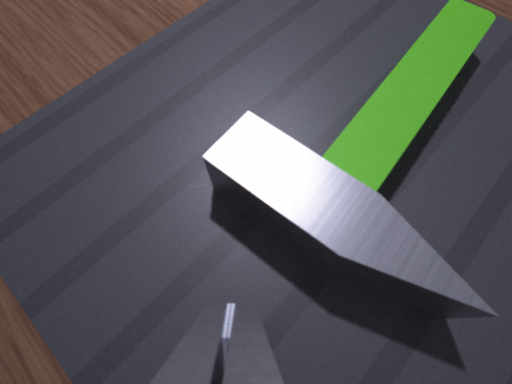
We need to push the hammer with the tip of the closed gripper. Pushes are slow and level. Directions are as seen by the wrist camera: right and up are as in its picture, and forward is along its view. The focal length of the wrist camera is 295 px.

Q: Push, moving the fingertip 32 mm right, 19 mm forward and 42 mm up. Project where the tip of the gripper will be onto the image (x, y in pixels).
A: [311, 201]

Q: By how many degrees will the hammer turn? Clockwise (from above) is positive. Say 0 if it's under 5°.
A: 0
